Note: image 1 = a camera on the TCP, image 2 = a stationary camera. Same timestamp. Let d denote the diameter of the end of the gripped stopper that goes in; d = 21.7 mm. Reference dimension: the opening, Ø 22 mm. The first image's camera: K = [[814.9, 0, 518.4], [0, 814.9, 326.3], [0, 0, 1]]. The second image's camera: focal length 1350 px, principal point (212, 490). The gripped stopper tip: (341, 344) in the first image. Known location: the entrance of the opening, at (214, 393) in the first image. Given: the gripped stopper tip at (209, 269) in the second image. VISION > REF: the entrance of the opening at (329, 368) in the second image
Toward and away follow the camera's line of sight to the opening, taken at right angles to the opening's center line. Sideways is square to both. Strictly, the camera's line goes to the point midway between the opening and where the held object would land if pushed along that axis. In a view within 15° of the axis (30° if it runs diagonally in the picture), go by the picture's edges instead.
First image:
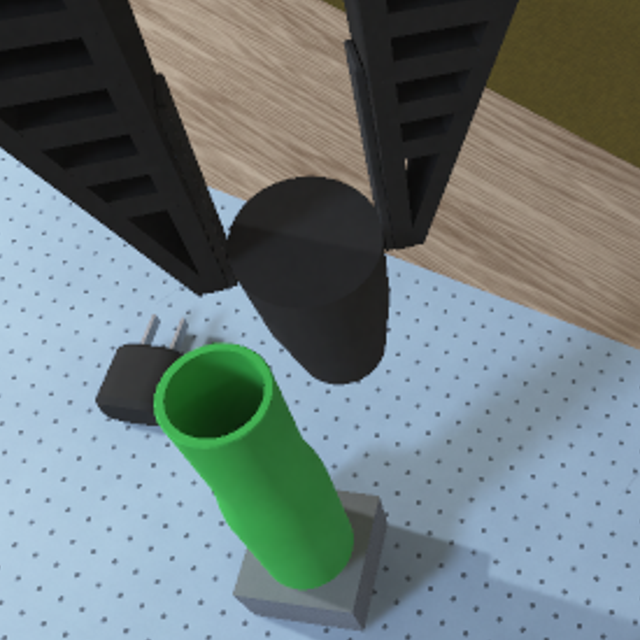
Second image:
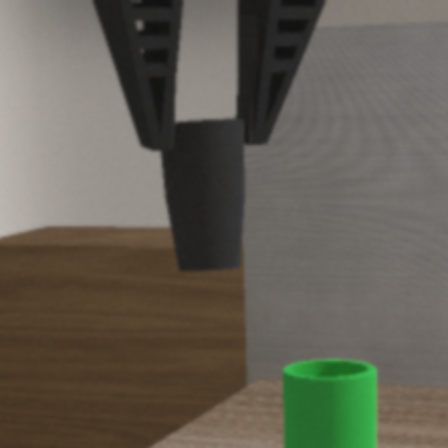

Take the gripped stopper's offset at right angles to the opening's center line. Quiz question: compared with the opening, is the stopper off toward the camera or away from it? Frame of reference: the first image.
Toward it
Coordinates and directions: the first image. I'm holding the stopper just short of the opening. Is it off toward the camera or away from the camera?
It's off toward the camera.
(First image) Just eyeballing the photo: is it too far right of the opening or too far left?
It's too far right.
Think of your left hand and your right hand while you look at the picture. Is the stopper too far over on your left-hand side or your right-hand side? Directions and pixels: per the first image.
It's too far over on the right-hand side.
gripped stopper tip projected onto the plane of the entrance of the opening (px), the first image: (360, 408)
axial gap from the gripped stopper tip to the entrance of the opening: 30 mm
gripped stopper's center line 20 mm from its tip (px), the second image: (205, 194)
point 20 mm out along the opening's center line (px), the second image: (328, 297)
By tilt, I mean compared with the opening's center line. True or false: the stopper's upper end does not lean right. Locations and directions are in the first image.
true
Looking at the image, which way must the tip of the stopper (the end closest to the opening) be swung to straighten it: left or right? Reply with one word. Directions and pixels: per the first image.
left
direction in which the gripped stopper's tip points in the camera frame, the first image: [-0.06, 0.42, 0.90]
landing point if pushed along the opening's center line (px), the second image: (213, 375)
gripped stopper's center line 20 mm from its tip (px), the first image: (325, 296)
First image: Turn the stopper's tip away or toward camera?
toward
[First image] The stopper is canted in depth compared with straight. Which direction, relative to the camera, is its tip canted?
Away from the camera
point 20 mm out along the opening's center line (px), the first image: (187, 350)
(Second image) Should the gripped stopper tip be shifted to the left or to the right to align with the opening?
right
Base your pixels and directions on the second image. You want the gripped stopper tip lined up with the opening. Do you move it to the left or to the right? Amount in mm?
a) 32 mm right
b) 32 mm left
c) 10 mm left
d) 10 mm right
a
